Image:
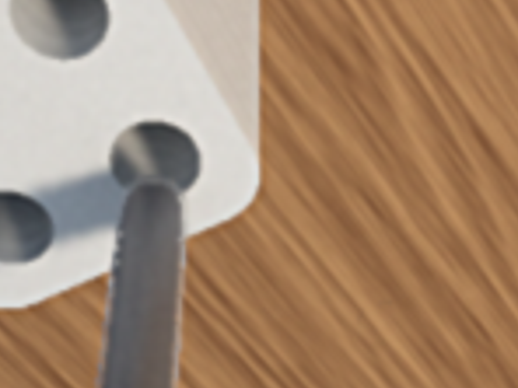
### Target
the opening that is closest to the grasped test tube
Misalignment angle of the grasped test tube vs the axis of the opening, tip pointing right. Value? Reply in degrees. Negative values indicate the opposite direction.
0

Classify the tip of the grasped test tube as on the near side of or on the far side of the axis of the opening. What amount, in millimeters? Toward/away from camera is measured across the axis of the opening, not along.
3.3 mm to the far side

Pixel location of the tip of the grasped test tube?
(154, 201)

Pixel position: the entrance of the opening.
(155, 161)

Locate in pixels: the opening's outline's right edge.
(201, 166)

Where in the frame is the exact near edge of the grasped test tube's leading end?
(156, 174)

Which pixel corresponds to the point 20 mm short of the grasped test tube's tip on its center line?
(144, 307)

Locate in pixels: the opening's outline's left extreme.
(109, 156)

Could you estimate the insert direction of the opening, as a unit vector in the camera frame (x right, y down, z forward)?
[0.00, -0.72, 0.69]

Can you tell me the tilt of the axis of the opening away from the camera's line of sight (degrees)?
33

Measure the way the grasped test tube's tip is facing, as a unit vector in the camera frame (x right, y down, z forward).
[0.00, -0.72, 0.69]

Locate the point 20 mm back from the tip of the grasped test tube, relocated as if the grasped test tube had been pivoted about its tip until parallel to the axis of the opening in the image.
(144, 307)

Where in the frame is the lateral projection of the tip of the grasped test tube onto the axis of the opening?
(154, 177)

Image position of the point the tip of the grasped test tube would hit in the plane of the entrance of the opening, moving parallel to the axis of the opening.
(155, 185)
